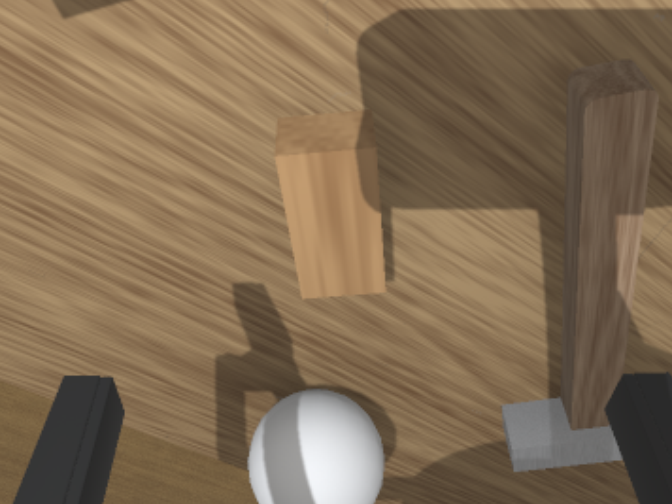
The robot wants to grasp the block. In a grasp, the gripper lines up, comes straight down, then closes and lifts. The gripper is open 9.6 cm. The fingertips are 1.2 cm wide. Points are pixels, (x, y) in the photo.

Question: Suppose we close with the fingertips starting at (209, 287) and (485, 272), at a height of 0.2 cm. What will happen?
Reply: The fingers miss it, and close on air.
